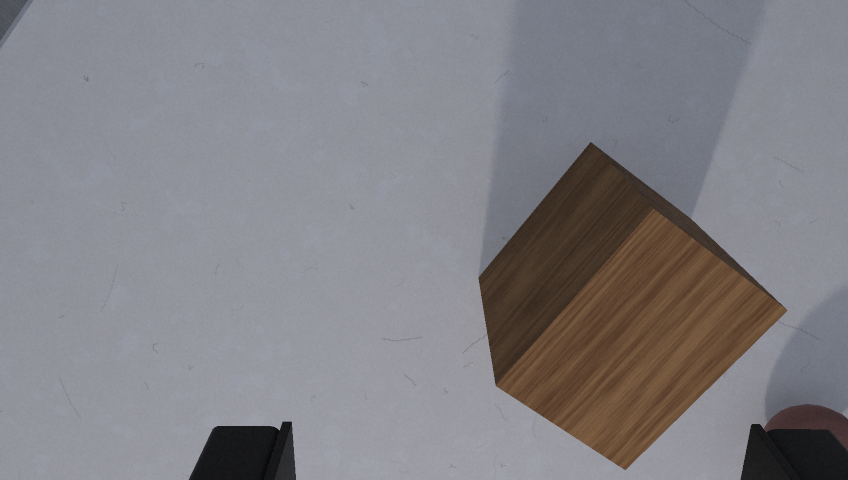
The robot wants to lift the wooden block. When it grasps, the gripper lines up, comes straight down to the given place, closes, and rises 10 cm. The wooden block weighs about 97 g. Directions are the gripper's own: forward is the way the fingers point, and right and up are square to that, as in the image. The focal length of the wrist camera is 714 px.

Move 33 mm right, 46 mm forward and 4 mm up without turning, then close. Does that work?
Yes
